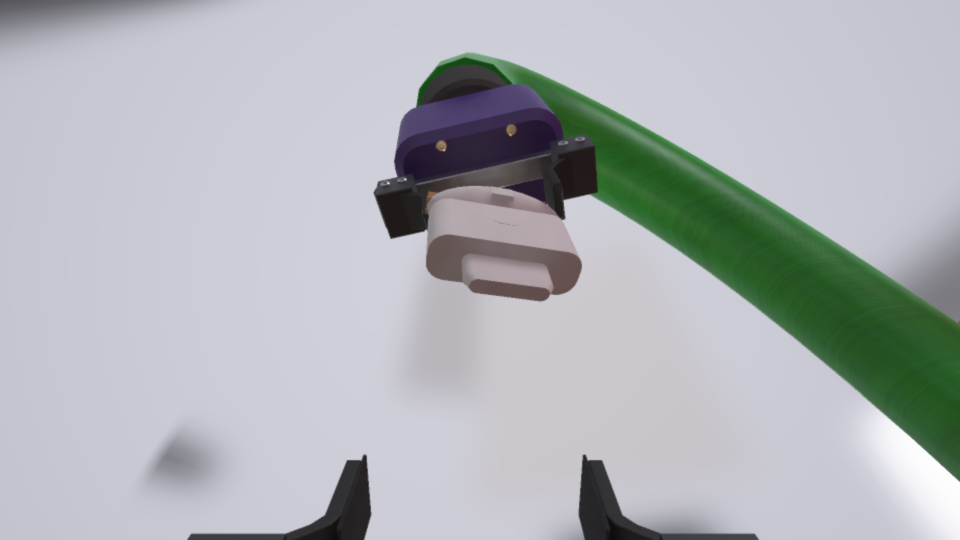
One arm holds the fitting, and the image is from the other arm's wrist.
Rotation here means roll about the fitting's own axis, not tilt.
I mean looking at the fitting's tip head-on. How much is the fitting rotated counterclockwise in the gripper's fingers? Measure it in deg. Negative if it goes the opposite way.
-23
